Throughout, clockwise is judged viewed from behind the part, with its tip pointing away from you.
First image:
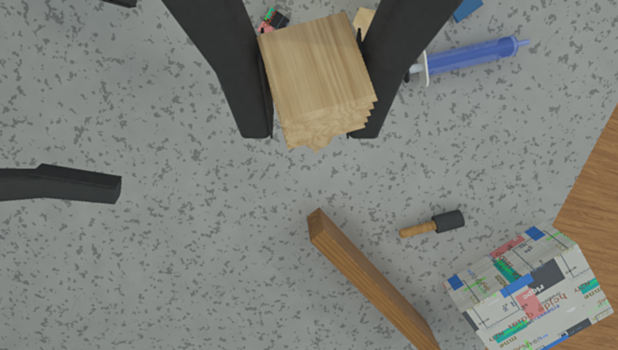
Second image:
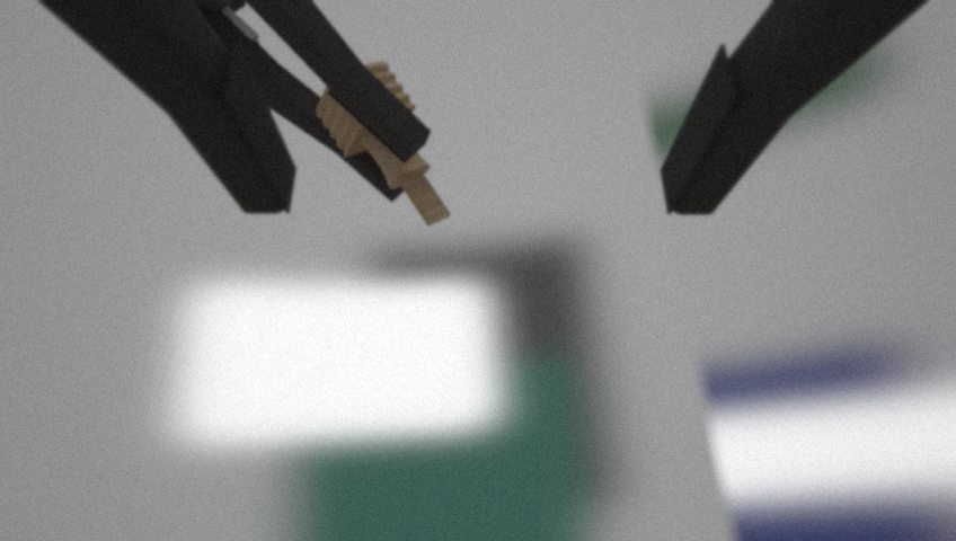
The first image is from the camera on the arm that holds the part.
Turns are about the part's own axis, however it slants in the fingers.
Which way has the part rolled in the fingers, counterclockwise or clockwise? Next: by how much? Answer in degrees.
17 degrees counterclockwise

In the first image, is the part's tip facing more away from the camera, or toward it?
away
